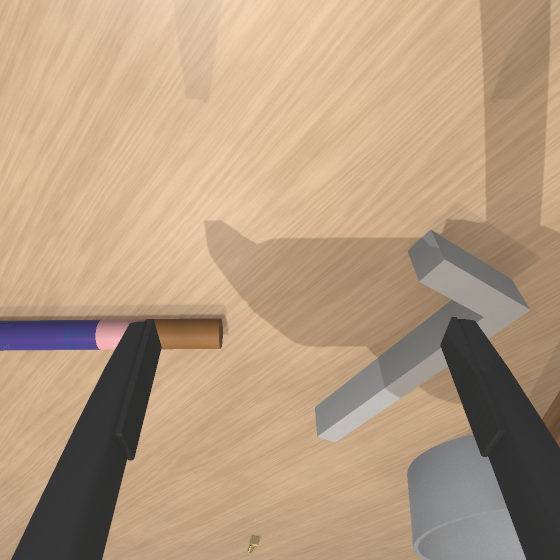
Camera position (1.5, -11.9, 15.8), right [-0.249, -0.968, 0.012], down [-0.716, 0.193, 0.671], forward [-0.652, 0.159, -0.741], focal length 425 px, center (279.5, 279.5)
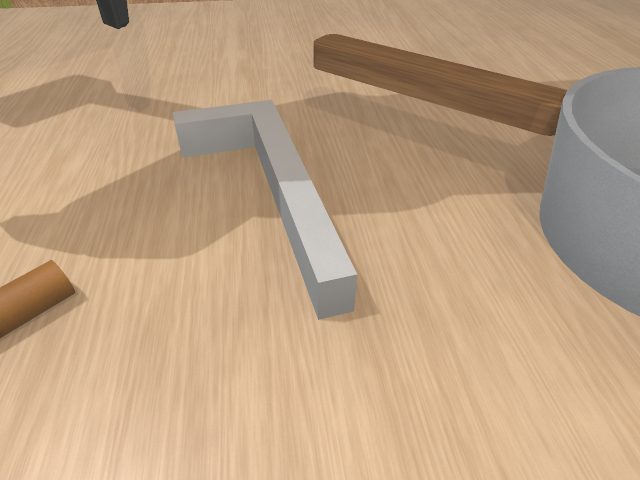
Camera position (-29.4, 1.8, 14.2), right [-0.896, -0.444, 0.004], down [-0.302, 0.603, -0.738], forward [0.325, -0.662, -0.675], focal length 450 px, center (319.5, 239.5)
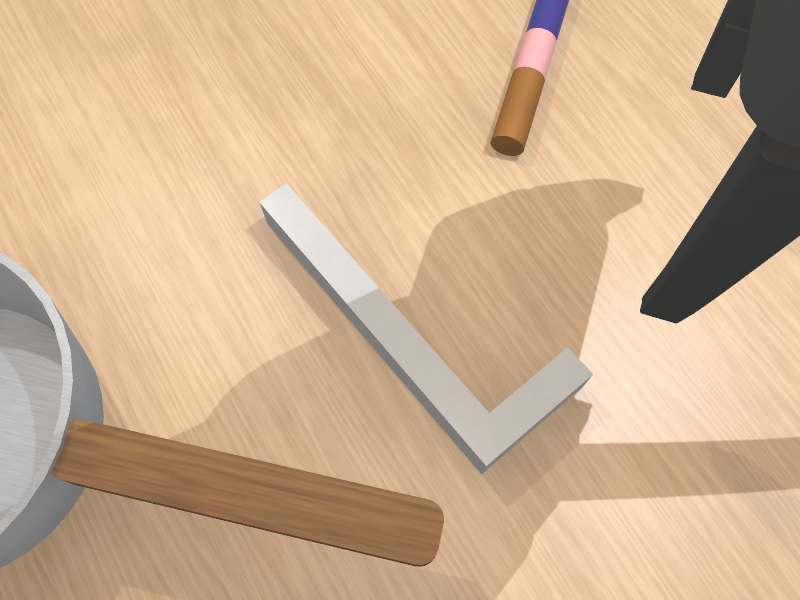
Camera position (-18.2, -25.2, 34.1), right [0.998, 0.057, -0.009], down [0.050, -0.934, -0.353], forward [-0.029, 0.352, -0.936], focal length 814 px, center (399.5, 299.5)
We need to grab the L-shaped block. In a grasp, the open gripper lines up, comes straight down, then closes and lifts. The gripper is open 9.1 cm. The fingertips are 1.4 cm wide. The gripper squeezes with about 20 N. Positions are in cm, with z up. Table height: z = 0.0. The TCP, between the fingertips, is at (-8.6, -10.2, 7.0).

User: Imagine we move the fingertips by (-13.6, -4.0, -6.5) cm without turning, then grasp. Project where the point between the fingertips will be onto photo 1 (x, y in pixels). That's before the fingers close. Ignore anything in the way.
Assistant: (406, 380)

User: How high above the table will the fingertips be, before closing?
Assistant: 0.5 cm

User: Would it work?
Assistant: Yes.

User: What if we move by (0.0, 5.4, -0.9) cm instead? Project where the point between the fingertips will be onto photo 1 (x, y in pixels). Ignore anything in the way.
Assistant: (152, 338)

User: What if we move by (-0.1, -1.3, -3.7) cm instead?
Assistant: (331, 253)
